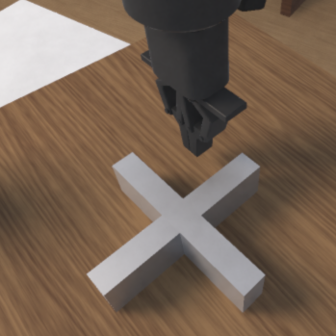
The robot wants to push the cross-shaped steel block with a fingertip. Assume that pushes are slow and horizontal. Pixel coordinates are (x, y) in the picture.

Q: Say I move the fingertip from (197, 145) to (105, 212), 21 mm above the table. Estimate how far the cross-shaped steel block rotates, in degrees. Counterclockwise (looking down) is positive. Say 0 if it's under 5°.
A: 37

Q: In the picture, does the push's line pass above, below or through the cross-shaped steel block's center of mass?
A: Above it

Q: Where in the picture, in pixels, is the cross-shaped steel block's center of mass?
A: (183, 226)
